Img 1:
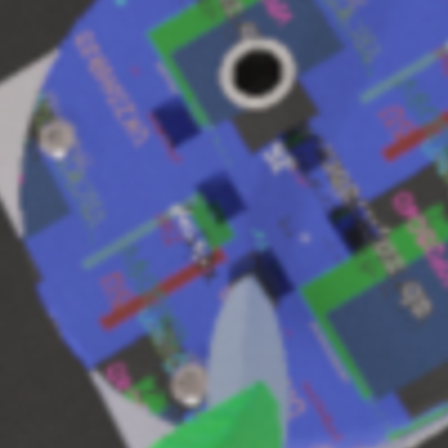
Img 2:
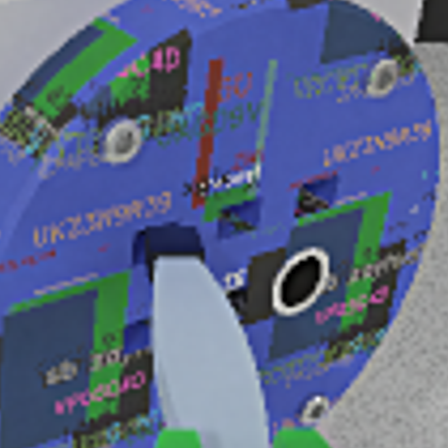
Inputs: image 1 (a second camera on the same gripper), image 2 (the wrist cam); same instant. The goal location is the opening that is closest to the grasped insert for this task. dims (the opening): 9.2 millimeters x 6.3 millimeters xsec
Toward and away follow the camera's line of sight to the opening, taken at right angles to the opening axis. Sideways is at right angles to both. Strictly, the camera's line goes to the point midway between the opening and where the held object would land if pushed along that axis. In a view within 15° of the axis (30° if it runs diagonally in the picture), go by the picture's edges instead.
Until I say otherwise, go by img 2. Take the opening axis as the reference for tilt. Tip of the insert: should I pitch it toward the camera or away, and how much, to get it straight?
Toward, 31°
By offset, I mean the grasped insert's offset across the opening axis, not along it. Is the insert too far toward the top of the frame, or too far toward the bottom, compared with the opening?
Too far toward the top
